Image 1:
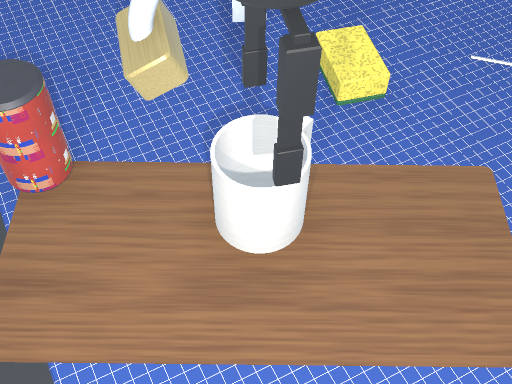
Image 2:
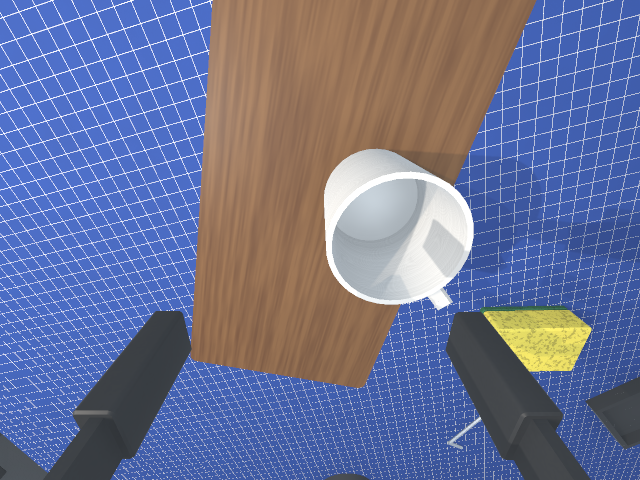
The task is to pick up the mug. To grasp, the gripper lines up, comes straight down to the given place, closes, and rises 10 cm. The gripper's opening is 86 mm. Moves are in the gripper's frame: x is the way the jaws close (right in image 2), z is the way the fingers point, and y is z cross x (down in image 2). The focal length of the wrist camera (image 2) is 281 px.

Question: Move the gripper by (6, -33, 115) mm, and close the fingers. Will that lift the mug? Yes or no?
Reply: No
